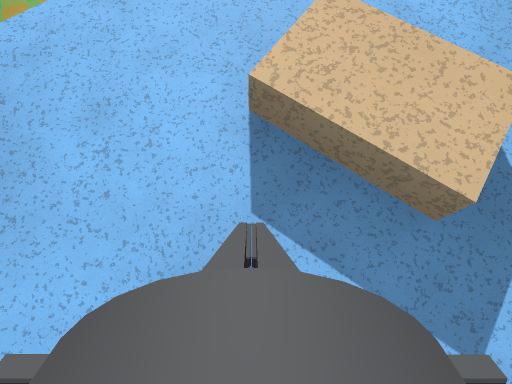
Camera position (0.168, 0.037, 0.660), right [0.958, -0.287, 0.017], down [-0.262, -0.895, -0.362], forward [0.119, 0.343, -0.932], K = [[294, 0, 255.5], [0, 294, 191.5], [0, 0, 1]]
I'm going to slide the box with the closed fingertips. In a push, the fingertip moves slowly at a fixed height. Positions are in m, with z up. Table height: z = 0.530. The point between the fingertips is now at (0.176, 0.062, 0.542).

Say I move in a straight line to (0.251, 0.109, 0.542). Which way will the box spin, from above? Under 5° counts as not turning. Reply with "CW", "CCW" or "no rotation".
no rotation
